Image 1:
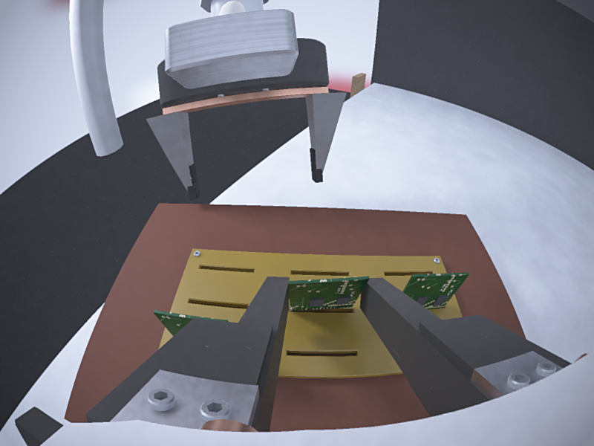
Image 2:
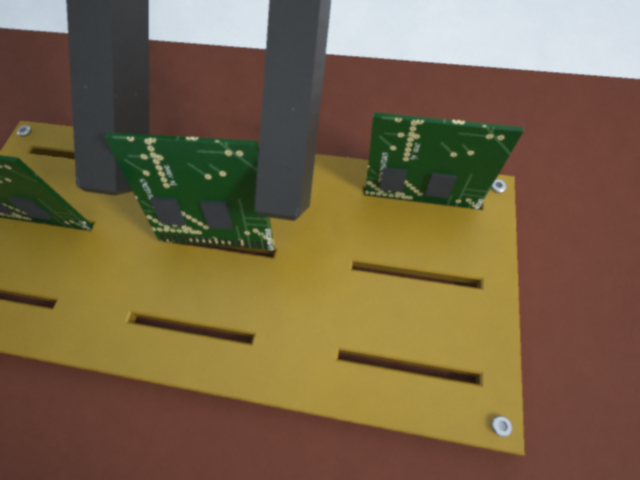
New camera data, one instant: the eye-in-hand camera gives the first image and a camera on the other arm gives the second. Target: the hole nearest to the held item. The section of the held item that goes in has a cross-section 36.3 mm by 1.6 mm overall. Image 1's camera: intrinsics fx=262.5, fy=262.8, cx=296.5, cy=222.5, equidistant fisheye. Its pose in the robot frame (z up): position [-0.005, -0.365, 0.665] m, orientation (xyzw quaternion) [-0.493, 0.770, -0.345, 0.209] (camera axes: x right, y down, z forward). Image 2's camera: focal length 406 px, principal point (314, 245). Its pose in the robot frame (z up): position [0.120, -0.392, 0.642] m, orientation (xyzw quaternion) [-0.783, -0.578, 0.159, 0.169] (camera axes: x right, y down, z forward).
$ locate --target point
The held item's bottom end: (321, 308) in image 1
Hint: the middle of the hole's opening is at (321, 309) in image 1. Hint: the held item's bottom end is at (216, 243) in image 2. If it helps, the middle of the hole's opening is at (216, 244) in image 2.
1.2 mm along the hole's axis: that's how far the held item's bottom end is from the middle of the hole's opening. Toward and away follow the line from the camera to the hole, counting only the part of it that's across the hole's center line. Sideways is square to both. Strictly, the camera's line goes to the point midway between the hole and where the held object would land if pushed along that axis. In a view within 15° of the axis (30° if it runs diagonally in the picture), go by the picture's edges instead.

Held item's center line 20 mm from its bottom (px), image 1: (324, 296)
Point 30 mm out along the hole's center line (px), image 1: (327, 280)
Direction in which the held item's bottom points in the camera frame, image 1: [-0.01, 0.60, 0.80]
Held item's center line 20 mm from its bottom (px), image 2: (200, 198)
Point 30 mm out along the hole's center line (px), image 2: (183, 189)
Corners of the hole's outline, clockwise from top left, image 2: (162, 232), (275, 248), (273, 256), (159, 240)
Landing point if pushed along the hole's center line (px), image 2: (217, 245)
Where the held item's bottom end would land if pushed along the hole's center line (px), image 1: (321, 309)
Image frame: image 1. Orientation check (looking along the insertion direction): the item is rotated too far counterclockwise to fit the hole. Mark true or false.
True
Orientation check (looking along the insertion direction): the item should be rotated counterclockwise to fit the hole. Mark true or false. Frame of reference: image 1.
False
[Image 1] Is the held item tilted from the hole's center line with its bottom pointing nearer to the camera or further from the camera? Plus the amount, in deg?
11 deg further
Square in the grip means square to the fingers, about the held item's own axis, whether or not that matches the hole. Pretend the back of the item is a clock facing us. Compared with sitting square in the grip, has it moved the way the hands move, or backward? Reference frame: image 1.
It has moved backward, 5°.
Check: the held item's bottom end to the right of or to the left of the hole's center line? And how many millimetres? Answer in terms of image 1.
0.5 mm left
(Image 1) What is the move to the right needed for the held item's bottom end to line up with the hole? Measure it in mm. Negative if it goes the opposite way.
0.5
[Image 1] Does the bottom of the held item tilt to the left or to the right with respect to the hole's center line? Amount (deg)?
2 deg left
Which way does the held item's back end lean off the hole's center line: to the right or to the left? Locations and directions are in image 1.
Right
